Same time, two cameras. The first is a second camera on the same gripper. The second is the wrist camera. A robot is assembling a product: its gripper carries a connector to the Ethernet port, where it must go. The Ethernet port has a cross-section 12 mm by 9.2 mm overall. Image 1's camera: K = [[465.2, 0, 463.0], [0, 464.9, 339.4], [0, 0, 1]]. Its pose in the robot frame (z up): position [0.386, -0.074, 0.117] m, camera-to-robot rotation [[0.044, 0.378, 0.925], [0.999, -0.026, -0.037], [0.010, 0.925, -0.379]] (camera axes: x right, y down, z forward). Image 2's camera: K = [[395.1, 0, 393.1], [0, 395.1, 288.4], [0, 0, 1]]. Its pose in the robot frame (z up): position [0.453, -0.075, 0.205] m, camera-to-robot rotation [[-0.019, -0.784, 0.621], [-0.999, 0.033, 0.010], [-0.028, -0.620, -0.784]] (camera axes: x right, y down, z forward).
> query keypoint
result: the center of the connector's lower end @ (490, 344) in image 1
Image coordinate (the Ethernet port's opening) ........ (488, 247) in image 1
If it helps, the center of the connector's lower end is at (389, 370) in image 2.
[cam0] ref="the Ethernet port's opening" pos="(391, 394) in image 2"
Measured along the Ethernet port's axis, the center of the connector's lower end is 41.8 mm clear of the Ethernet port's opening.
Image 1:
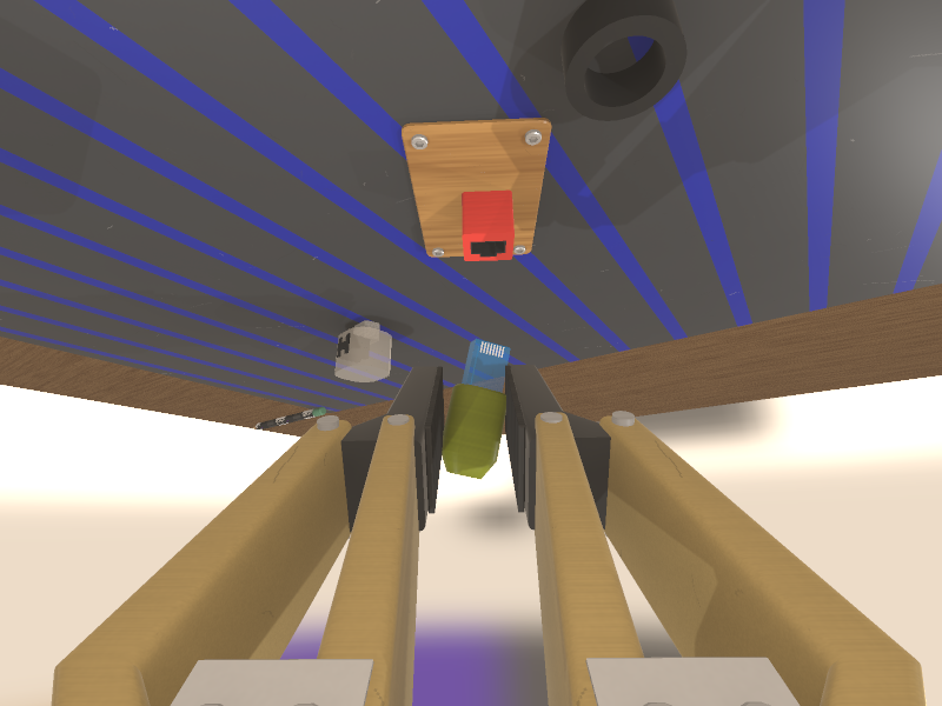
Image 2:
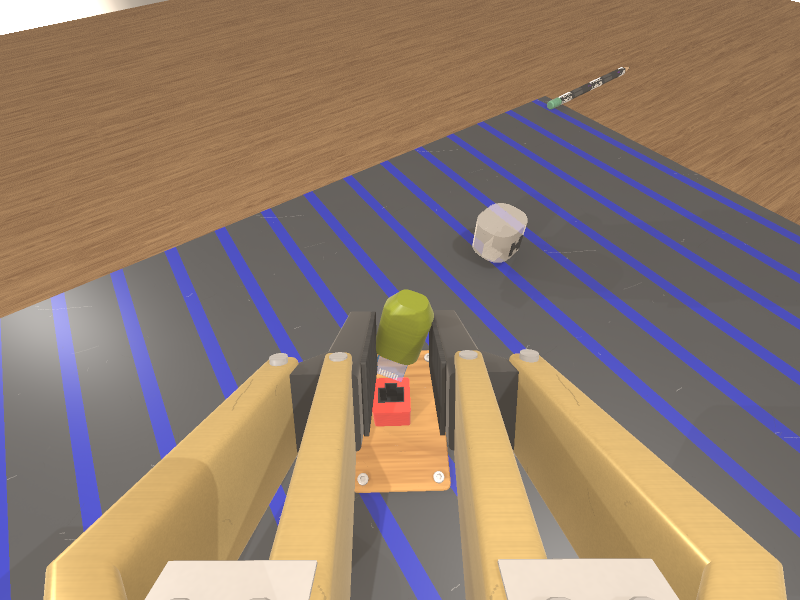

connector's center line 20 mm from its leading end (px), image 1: (477, 406)
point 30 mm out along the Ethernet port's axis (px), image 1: (490, 321)
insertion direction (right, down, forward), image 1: [-0.01, -0.93, 0.38]
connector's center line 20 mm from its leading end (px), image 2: (399, 339)
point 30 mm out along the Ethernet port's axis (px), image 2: (388, 366)
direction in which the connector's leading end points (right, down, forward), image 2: [-0.19, 0.71, 0.68]
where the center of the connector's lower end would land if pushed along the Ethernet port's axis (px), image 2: (392, 410)
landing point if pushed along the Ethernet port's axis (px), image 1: (486, 234)

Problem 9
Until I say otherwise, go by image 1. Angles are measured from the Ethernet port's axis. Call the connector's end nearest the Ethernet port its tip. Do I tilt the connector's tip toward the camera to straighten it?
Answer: No.

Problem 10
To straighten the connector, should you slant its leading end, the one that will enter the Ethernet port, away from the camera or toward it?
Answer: away

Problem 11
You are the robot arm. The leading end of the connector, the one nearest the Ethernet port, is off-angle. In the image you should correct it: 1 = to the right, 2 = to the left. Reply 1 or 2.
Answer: 2

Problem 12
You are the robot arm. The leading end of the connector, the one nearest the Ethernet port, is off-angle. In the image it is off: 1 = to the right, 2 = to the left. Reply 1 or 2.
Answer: 1

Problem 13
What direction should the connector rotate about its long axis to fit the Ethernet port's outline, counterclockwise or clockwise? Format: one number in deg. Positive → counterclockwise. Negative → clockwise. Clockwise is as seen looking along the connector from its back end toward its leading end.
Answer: +18

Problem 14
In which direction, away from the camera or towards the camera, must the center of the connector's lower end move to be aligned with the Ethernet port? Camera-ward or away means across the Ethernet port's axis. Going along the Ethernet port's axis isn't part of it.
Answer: away

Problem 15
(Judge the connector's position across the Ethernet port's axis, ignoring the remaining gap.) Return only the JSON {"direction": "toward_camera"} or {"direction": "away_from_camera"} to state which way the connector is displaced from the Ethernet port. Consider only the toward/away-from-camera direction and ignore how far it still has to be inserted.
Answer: {"direction": "toward_camera"}

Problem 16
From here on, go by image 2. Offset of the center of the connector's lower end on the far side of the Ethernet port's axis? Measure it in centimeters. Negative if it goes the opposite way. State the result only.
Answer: -0.82

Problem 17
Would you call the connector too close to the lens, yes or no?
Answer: Yes
